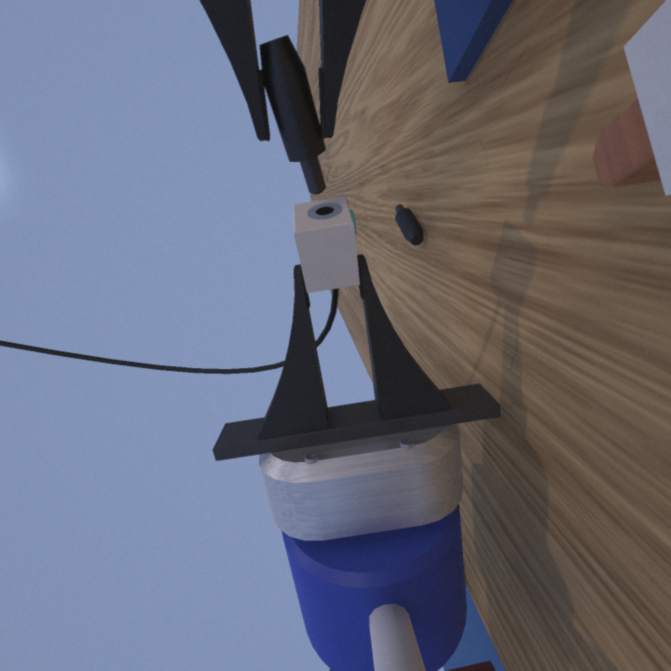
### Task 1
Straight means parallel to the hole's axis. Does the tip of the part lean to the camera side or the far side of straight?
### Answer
It leans to the camera side, by 3°.
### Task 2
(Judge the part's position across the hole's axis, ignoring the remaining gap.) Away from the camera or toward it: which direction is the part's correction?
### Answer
Away from the camera.
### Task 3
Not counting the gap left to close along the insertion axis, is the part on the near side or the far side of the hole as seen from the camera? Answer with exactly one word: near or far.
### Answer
near
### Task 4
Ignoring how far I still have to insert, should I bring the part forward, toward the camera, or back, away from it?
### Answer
I should bring it back.
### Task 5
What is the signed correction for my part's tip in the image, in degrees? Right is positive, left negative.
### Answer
-7°
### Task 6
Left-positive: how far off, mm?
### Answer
1.1 mm
